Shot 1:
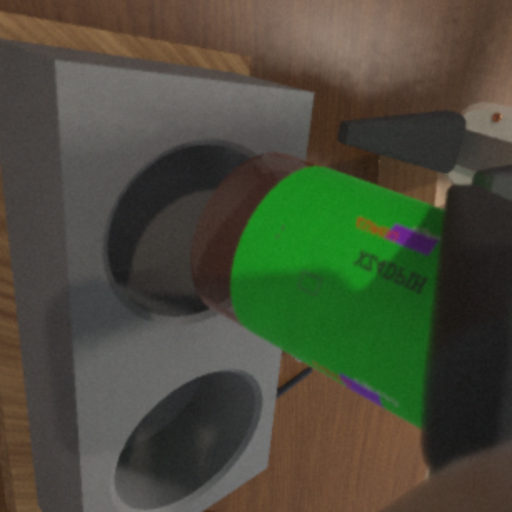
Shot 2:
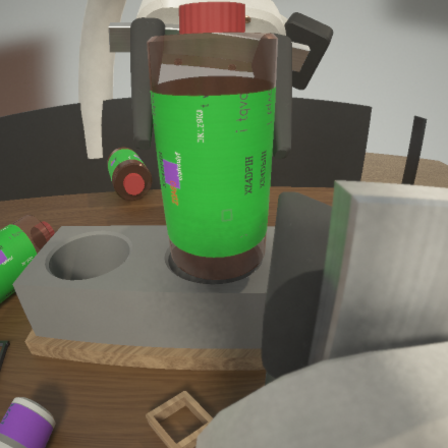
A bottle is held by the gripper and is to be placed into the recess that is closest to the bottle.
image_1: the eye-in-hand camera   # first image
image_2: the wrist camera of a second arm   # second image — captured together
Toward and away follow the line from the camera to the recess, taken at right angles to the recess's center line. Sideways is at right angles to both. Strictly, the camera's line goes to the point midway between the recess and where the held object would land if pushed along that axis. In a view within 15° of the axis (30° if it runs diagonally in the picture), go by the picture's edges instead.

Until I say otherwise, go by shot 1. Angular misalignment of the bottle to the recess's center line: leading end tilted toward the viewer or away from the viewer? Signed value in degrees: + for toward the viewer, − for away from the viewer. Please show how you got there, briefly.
If it were straight, the bottle would be seen about 44° from end-on
It's seen about 52° from end-on
Its rear end leans 52 - 44 = 8° away from the viewer, so its leading end points toward the viewer
So: +8
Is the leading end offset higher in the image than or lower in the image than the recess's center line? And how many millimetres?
8.1 mm higher
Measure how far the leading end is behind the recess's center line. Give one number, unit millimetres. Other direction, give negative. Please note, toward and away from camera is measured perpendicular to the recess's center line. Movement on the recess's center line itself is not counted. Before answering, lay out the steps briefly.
Shot 1: leading end at [257, 233], recess at [207, 236]
Shot 2: leading end at [218, 249], recess at [213, 254]
Let g be the gap along the axis, d the offset away from shot 1's camera, and s the offset downward in shot 1
s ≈ -8.1 mm
In shot 1 it looks 11.6 mm out along the axis: 0.63 g + 0.77 d + 0.03 s = 11.6
In shot 2 it looks 2.7 mm out along the axis: 0.85 g - 0.44 d + 0.3 s = 2.7
Solving: g = 9.8 mm, d = 7.3 mm
So: +7.3
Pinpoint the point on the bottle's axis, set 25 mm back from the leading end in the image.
[322, 263]
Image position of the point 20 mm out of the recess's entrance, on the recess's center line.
[248, 260]
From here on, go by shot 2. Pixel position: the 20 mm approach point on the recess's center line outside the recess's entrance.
[213, 224]
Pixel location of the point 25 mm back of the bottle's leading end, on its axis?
[216, 210]
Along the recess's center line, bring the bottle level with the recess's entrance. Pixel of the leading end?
[218, 264]
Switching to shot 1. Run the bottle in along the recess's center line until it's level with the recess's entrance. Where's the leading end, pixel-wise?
[237, 223]
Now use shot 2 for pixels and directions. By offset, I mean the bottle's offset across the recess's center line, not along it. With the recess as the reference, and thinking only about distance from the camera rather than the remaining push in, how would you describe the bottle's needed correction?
Further from the camera
